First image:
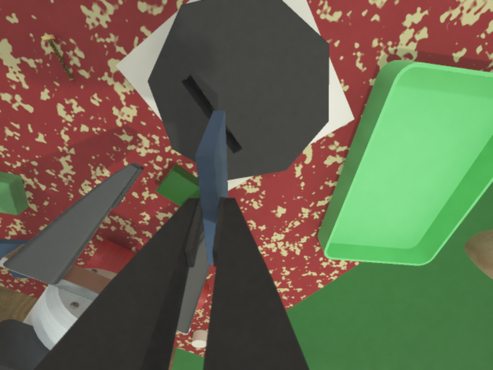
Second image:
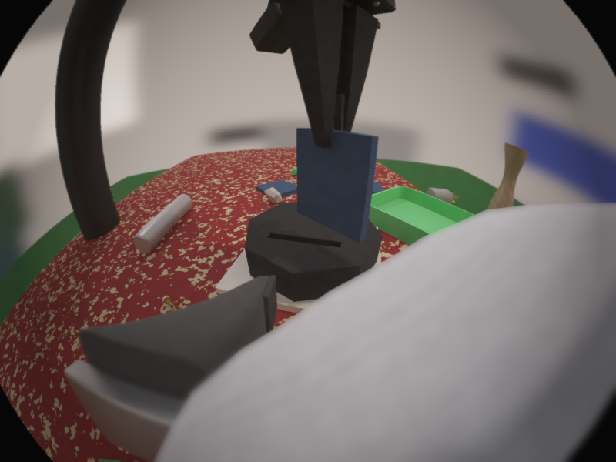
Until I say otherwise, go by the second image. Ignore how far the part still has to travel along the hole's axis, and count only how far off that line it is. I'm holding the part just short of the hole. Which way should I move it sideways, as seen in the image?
Left.
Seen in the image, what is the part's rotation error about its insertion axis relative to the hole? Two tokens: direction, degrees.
clockwise 33
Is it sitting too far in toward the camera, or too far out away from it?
Too far in toward the camera
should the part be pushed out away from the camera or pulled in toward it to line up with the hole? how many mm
pushed out away from the camera, 9 mm
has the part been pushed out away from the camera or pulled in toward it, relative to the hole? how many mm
pulled in toward the camera, 9 mm
